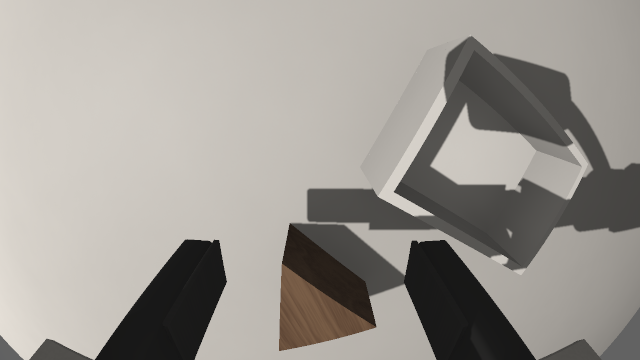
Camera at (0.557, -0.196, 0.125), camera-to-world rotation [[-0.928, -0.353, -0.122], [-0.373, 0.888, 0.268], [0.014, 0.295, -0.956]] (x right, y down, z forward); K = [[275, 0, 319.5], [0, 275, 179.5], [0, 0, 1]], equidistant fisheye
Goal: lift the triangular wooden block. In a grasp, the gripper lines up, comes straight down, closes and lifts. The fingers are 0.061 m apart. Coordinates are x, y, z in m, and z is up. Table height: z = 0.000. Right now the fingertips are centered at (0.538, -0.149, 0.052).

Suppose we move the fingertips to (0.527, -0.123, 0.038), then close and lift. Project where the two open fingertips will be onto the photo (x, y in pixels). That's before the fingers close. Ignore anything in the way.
(246, 298) and (390, 298)

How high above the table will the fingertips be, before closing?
0.038 m

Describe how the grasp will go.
A finger catches its edge, and pushes it aside.

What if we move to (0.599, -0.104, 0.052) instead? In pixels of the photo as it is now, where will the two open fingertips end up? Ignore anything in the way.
(90, 278) and (202, 300)

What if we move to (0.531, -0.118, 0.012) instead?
(246, 268) and (366, 269)
